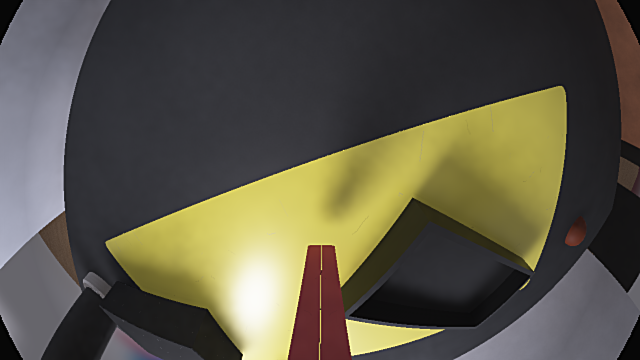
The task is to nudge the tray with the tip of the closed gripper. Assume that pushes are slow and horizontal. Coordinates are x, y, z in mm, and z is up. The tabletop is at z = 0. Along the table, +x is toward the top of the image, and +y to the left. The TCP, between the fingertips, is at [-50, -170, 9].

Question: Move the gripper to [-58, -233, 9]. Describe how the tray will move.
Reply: It slides, and turns clockwise by about 10° (seen from above).
